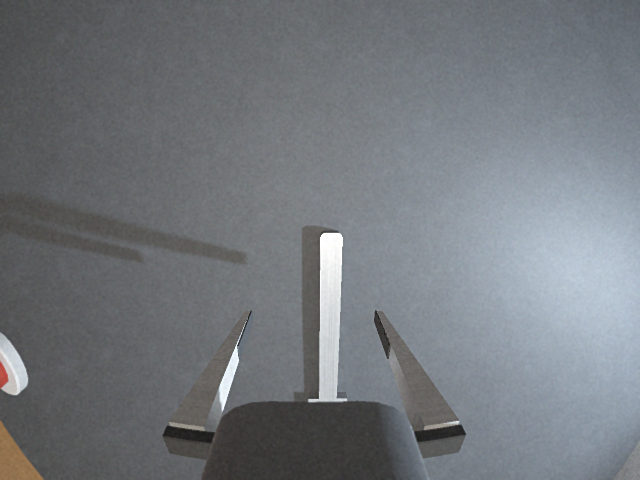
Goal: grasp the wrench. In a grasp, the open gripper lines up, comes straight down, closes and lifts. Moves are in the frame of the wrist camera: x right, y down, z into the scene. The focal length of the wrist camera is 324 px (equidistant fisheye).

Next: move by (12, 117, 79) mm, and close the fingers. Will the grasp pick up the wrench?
Yes

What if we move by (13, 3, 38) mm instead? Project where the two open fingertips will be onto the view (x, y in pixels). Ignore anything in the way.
(283, 308) and (383, 307)

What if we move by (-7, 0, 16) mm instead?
(246, 309) and (358, 310)

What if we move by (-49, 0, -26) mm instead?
(155, 321) and (283, 328)

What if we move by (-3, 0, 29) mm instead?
(257, 305) and (362, 305)
